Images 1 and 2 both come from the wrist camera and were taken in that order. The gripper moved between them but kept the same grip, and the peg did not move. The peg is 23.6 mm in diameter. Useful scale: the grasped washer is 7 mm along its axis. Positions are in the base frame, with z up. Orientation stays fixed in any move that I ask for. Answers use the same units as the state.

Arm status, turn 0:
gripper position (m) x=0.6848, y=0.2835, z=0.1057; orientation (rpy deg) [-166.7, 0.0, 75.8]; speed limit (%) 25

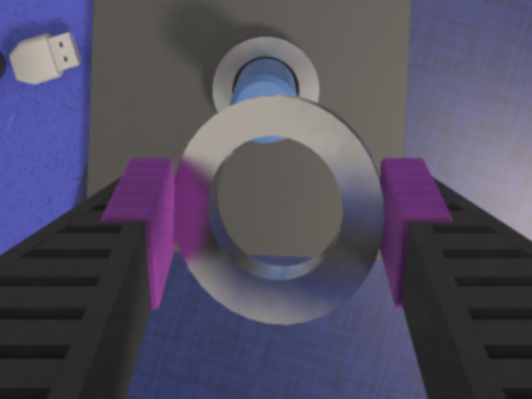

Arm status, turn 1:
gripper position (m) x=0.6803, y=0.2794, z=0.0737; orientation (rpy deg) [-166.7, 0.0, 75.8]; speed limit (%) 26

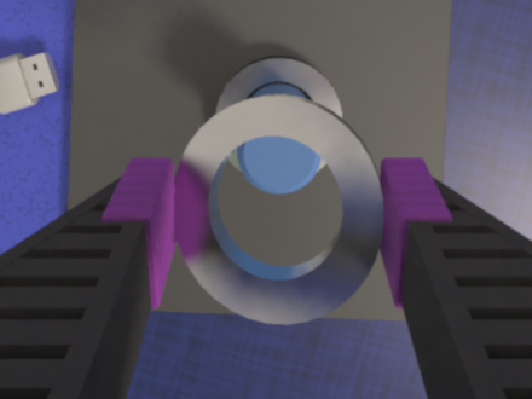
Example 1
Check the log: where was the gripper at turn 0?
x=0.6848, y=0.2835, z=0.1057
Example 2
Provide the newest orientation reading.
[-166.7, 0.0, 75.8]
